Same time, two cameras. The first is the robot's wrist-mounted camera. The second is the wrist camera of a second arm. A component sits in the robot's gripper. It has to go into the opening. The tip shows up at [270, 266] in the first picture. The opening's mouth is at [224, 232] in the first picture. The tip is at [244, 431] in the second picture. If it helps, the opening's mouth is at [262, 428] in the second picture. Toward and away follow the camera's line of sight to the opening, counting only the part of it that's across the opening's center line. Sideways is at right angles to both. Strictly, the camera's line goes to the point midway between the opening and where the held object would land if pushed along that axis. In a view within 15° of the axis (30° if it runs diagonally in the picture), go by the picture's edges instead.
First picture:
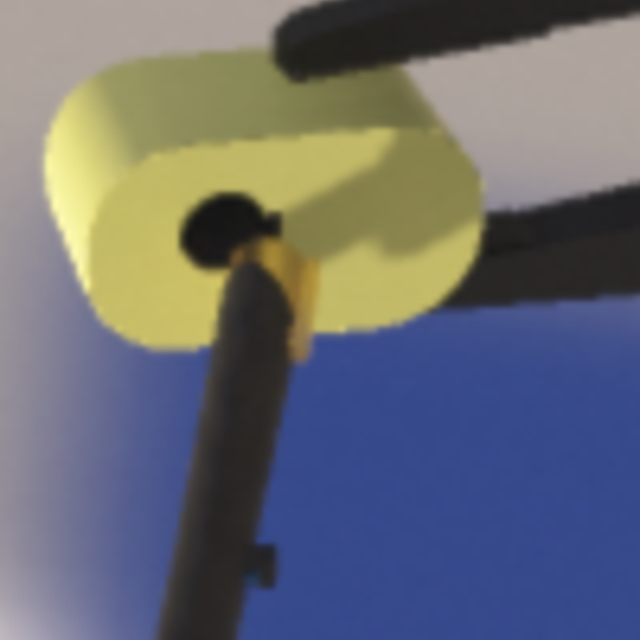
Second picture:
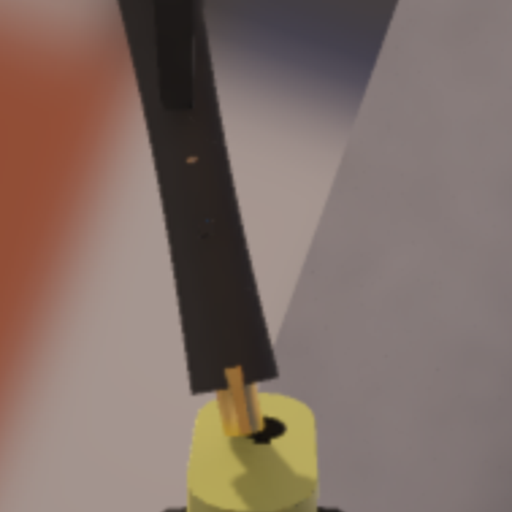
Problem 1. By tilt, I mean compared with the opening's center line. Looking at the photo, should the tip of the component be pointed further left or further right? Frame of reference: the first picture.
It should be pointed further left.
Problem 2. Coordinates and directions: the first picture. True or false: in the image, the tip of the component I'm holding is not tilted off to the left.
True
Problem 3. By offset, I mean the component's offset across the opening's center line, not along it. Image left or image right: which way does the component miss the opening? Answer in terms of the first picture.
Image right
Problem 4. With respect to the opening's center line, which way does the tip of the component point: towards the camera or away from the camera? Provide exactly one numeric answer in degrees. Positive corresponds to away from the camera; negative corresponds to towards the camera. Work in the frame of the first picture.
-1.5
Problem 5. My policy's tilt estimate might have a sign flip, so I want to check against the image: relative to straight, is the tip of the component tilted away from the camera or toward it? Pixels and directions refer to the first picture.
The tip is tilted toward the camera.
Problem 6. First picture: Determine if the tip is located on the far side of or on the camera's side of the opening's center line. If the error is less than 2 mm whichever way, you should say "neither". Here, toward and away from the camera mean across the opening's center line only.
far side
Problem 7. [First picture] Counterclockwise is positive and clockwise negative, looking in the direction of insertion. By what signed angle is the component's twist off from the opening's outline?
+8.3°
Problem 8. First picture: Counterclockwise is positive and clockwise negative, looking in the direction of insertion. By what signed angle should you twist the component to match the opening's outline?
-8.3°
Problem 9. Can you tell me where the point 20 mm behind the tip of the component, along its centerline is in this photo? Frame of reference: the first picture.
[234, 446]
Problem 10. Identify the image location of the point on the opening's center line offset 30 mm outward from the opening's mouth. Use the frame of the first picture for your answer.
[332, 443]
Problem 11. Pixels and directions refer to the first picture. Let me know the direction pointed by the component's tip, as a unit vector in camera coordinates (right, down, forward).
[0.17, -0.63, 0.75]
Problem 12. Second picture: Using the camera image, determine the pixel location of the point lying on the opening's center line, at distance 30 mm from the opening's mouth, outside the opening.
[264, 248]
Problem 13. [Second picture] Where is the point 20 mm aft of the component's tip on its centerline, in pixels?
[219, 302]
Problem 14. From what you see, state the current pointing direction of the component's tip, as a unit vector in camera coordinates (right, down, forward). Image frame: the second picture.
[0.19, 0.98, -0.06]
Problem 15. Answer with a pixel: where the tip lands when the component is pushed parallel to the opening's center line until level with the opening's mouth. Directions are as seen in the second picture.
[244, 439]
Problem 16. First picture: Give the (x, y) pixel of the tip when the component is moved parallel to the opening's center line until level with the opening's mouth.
[265, 257]
